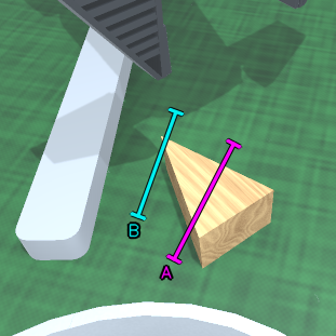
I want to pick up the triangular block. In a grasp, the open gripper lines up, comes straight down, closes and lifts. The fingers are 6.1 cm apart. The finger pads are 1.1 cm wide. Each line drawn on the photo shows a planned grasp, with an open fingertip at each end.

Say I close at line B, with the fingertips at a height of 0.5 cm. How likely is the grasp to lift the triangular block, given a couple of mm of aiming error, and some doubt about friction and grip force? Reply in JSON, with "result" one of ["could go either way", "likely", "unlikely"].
{"result": "unlikely"}
